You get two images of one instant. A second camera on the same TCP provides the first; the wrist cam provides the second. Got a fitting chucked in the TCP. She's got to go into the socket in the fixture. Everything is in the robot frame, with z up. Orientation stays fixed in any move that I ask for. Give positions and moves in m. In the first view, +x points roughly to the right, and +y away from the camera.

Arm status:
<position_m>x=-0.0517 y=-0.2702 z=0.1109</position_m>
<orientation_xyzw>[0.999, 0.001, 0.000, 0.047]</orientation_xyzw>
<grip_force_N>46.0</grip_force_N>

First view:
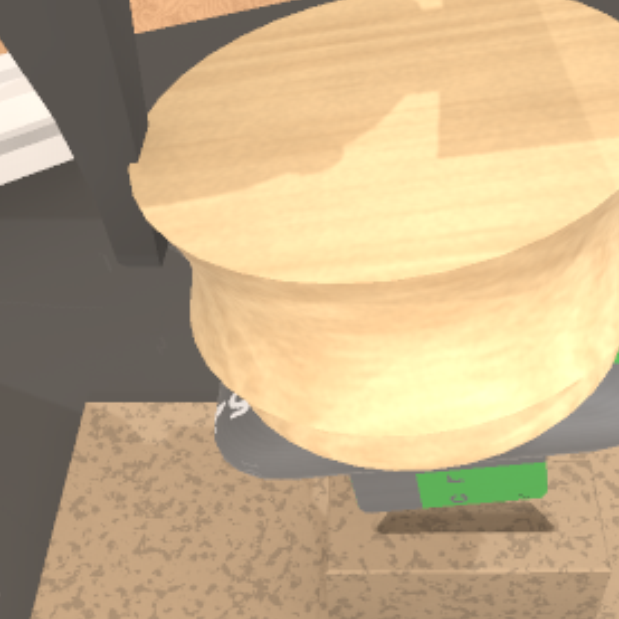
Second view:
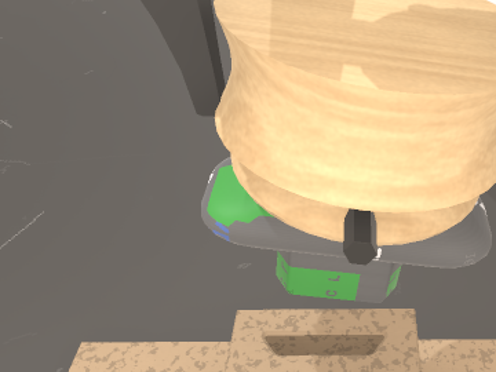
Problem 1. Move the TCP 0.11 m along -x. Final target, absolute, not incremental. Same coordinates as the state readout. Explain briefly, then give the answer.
Now at x=-0.0517 y=-0.2702 z=0.1109
Move by x=-0.1100 y=0.0000 z=0.0000
x: -0.0517 - 0.1100 = -0.1617
y: -0.2702 + 0.0000 = -0.2702
z: 0.1109 + 0.0000 = 0.1109
Answer: x=-0.1617 y=-0.2702 z=0.1109

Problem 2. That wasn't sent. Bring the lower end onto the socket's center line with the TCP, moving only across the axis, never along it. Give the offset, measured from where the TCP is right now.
x=0.0026 y=0.0044 z=0.0000
